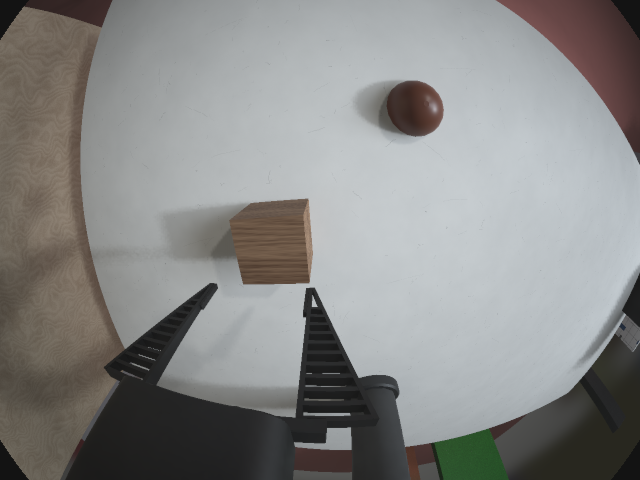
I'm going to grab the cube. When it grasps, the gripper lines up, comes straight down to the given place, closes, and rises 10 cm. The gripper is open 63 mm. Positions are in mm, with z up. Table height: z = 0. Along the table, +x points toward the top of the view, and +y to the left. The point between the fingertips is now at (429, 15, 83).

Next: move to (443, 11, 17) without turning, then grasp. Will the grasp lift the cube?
Yes.

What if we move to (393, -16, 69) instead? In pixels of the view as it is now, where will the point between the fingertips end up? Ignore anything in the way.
(307, 317)

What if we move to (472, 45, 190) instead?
(77, 347)

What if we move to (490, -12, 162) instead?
(256, 263)
